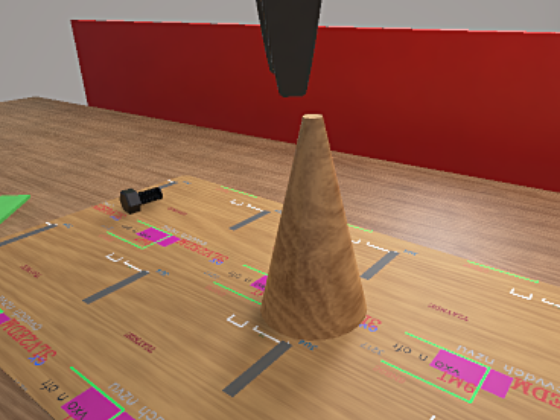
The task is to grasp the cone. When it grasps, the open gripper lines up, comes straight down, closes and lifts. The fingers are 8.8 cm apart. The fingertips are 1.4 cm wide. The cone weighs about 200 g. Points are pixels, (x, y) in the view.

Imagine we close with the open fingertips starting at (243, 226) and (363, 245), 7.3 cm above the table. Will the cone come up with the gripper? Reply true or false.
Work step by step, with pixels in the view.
Way in: clear.
The fingers overlap it by 4.0 cm from their tips.
They meet a corner or a slope.
That's too steep for friction to hold.
Answer: false
